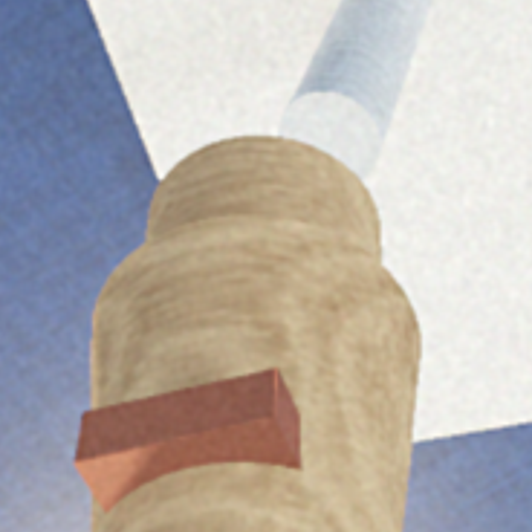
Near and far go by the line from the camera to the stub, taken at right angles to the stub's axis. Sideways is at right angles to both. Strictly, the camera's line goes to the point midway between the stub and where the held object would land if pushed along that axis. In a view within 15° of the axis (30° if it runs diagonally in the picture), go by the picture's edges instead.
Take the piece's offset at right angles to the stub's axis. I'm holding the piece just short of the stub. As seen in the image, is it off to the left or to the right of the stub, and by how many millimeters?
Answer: To the left, 2 mm

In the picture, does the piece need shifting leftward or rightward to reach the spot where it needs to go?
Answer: It needs shifting rightward.

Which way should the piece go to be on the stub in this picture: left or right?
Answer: right

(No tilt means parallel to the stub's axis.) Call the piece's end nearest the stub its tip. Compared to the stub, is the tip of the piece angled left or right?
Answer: Left.

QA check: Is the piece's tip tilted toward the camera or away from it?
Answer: The tip is tilted 7.1° toward the camera.

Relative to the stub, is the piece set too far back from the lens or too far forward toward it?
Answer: Too far forward toward the lens, 1 mm.

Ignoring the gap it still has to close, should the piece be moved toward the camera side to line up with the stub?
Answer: No
